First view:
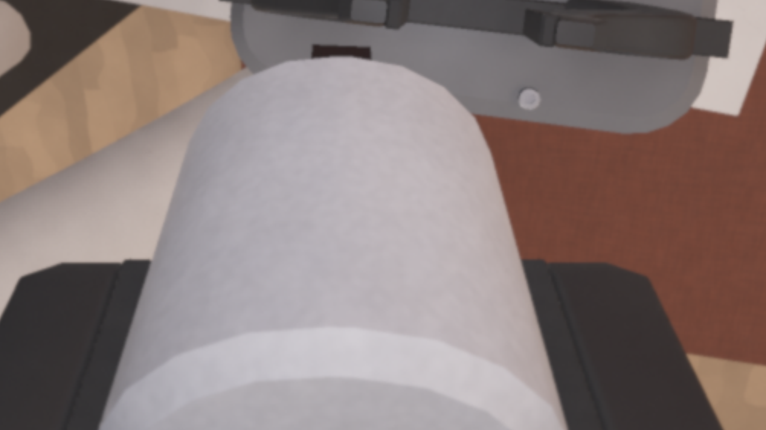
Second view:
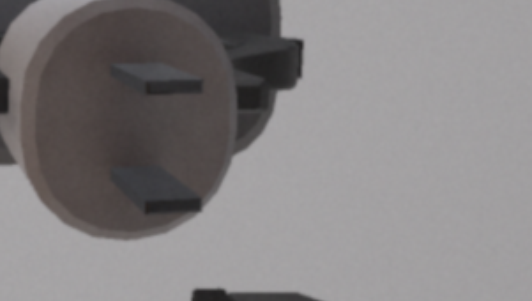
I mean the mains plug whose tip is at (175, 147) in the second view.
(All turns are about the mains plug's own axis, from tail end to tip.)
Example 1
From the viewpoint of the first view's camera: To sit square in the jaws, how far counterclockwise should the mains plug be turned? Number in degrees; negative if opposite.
2

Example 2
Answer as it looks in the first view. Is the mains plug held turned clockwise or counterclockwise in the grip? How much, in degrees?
clockwise, 2 degrees

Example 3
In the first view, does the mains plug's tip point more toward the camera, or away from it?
away
